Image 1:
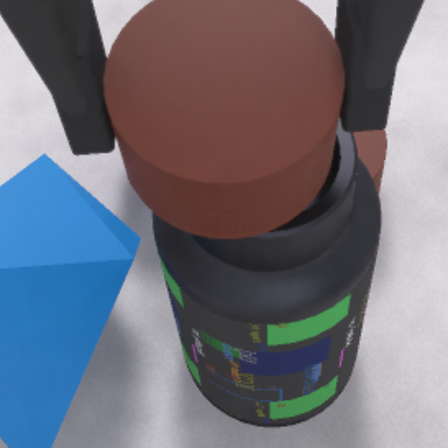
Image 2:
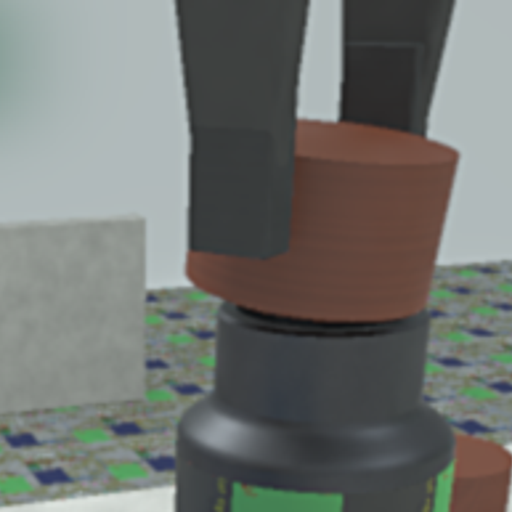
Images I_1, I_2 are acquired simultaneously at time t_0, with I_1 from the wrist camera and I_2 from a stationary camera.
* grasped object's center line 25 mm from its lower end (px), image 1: [223, 78]
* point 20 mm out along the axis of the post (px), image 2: [330, 202]
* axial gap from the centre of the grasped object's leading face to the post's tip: 5.7 mm
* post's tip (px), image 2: [323, 307]
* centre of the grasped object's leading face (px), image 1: [226, 138]
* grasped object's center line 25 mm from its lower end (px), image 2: [327, 149]
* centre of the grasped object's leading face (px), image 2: [304, 285]
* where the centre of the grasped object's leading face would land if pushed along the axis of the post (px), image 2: [302, 314]

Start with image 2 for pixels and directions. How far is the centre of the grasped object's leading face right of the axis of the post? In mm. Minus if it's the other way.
-3.9

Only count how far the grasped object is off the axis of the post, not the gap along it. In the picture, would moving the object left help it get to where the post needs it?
No

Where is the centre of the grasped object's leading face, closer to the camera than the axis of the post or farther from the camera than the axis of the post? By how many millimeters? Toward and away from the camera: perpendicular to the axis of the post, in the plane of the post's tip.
closer, 7.0 mm

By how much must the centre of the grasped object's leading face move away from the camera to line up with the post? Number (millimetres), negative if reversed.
+7.0

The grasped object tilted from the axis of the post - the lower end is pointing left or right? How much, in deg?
left, 6°

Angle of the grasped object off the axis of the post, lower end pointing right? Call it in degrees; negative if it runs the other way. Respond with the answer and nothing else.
-6

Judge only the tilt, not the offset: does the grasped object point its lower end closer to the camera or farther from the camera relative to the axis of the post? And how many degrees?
farther, 2°
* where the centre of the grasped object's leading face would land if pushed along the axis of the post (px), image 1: [228, 152]
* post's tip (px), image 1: [263, 151]
